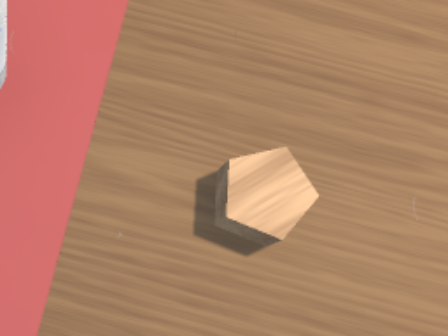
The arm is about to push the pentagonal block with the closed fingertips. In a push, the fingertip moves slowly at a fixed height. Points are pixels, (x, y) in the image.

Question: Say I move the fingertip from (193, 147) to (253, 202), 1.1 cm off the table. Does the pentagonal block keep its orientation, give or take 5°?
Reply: No.
